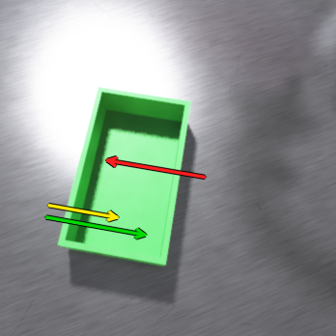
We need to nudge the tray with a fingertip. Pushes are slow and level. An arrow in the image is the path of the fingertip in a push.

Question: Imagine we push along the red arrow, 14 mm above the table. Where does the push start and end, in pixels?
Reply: From (204, 176) to (107, 160)

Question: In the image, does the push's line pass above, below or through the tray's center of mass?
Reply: Above it

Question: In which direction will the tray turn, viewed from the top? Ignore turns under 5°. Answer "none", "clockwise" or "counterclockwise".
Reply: counterclockwise
